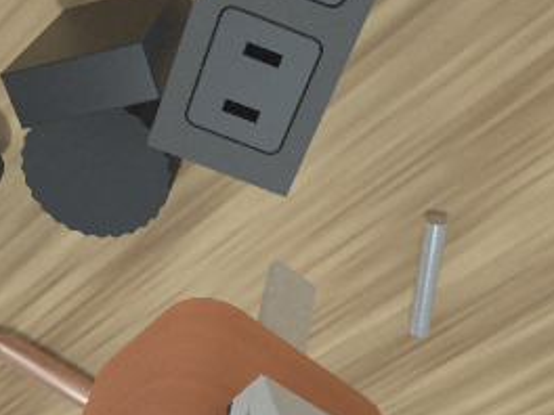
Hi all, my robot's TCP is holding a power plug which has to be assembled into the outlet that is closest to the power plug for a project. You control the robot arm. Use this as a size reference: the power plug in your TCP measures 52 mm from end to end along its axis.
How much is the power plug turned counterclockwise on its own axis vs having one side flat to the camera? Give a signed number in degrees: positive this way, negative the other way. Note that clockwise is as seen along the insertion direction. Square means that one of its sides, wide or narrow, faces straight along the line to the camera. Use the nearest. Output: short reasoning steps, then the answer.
Across its tip, its midline runs from (241, 286) to (279, 313)
Square to the camera, that would run from (236, 294) to (285, 305)
So it's rolled about 30° clockwise
Answer: -30

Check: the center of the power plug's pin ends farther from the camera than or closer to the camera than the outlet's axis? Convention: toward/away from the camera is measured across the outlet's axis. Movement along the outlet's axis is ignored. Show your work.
Tip at (260, 300), outlet at (251, 83)
Gap along the axis ≈ 79.0 mm
Pushed straight in, it lands at (300, 80)
Its miss has a component of 14.9 px closer to the camera
Scale that way ≈ 4.78 px/mm
Offset = 14.9 / 4.78 = 3.1 mm
Answer: Closer

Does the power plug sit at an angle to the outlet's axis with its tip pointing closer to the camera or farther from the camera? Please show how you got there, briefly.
If it were straight, the power plug would be seen about 34° from end-on
It's seen about 44° from end-on
Its back end leans 44 - 34 = 10° farther from the camera, so its tip points closer to the camera
Answer: Closer

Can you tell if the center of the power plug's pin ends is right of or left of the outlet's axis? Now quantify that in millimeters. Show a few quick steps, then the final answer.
Tip at (260, 300), outlet at (251, 83)
Gap along the axis ≈ 79.0 mm
Pushed straight in, it lands at (300, 80)
Its miss has a component of 46.5 px right
Scale that way ≈ 4.98 px/mm
Offset = 46.5 / 4.98 = 9.3 mm
Answer: 9.3 mm right

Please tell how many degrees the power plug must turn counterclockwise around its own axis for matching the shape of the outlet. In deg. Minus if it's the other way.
20

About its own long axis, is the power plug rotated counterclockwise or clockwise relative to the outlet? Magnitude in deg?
20° clockwise
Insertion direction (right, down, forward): [0.14, -0.54, 0.83]
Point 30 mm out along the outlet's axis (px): (232, 144)
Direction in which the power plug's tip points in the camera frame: [0.18, -0.66, 0.73]
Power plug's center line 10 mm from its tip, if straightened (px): (252, 347)
